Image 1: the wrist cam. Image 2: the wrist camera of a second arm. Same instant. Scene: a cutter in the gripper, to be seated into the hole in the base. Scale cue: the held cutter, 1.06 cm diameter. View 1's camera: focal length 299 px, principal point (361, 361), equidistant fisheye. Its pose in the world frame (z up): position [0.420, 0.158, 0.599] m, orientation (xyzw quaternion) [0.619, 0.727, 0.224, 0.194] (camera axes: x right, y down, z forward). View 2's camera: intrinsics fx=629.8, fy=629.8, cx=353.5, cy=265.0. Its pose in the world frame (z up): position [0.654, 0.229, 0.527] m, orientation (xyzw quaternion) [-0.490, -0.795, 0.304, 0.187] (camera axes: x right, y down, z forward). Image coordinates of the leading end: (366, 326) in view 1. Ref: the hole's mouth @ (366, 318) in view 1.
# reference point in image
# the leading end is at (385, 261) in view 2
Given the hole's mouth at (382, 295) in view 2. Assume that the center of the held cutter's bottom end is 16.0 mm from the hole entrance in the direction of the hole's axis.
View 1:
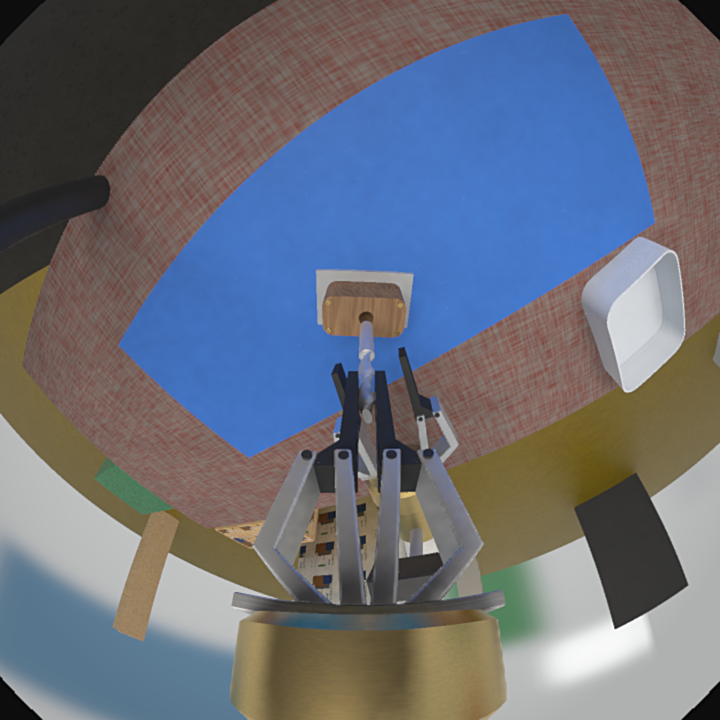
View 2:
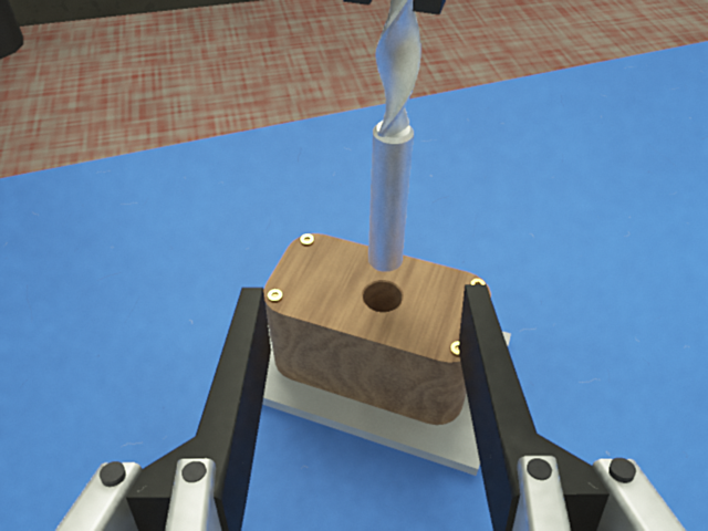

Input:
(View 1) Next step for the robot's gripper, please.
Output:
Swing the cutter's back end 3 degrees away from the camera, pivoting on its leading end. Then guide it straight in.
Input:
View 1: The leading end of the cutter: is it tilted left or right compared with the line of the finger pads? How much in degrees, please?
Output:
0 degrees
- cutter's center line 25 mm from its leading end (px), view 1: (366, 340)
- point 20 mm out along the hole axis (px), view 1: (366, 329)
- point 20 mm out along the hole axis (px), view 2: (384, 254)
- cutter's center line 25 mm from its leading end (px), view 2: (389, 199)
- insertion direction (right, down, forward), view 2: [0.00, 0.67, 0.75]
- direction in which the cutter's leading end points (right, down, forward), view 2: [-0.01, 0.70, 0.72]
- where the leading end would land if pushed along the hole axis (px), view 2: (383, 294)
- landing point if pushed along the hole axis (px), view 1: (366, 317)
